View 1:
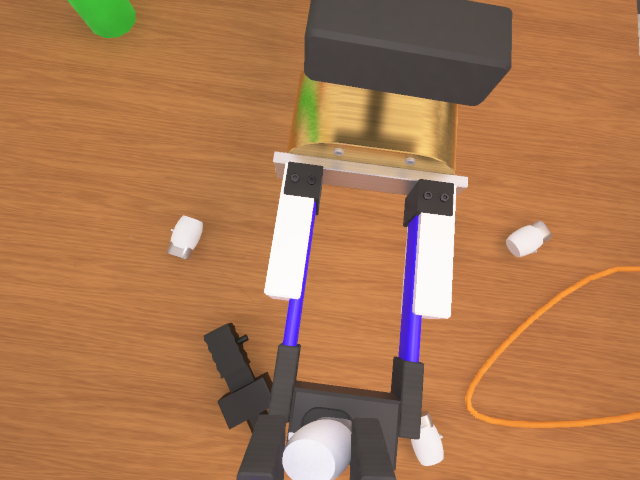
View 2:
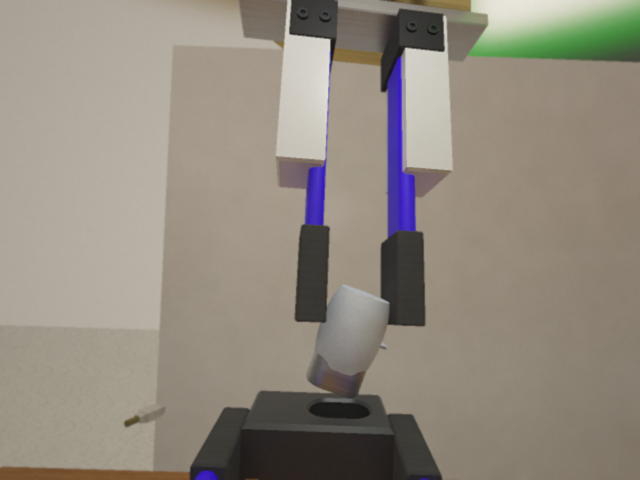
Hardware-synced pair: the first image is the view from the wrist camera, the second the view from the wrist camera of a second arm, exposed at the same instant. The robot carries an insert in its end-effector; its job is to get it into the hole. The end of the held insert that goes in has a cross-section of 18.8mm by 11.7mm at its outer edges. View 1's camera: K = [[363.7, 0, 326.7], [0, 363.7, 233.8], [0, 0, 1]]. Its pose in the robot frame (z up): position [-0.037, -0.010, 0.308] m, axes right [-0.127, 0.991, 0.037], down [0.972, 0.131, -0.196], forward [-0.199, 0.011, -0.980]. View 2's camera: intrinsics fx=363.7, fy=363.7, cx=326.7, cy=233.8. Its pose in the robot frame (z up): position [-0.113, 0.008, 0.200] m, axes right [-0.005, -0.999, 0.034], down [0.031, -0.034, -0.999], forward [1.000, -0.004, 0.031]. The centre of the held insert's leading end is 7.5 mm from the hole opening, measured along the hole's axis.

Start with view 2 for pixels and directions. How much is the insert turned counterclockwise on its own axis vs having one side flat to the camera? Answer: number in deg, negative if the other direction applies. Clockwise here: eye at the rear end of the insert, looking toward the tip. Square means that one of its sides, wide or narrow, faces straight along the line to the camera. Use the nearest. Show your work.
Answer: Across its tip, its midline runs from (306, 377) to (355, 393)
Square to the camera, that would run from (306, 374) to (355, 396)
So it's rolled about 14° counterclockwise
=> +14
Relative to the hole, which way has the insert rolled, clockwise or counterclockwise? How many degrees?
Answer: Counterclockwise, 6 degrees
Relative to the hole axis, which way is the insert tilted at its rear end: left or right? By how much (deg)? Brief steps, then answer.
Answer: Tip at (331, 385)
30 mm back along its center line: (362, 301)
If it were straight, that would be at (334, 295)
The difference has a component of 28.5 px right
At about 2.97 px/mm, that's 28.5 / 2.97 = 9.6 mm
Its rear end leans asin(9.6 / 30) = 19° that way, so its tip points left
=> Right, 19 degrees
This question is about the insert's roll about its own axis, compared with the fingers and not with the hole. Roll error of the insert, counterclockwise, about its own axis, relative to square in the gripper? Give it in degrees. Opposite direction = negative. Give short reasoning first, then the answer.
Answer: Across its tip, its midline runs from (306, 377) to (355, 393)
Square in the fingers, that would run from (306, 377) to (355, 393)
So it's rolled about 0°
=> 0
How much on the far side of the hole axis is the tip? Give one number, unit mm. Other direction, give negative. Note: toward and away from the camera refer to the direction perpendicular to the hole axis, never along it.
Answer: -0.6
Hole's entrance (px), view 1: (327, 427)
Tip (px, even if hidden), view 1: (336, 433)
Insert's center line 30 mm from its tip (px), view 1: (310, 459)
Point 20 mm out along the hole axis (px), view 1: (329, 445)
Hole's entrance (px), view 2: (339, 407)
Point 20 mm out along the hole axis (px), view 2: (341, 347)
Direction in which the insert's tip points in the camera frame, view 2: [-0.36, 0.93, -0.02]
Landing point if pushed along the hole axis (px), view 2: (330, 408)
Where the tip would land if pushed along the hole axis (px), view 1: (335, 427)
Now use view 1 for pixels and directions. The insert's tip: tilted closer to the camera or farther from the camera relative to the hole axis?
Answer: Farther
